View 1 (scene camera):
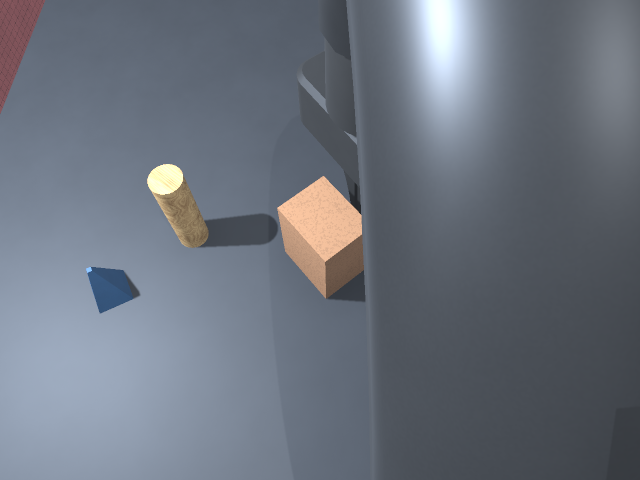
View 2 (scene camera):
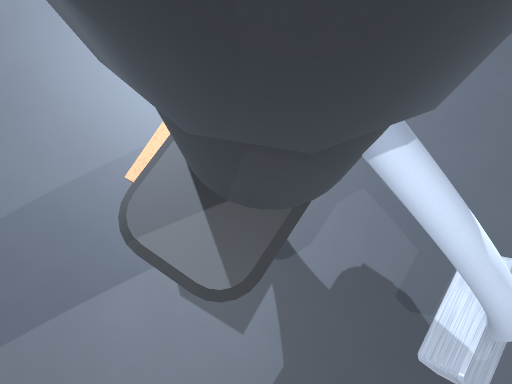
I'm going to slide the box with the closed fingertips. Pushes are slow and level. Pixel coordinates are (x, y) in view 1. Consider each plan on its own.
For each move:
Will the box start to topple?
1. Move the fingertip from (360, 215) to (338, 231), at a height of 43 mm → No.
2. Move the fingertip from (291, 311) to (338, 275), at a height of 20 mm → No.
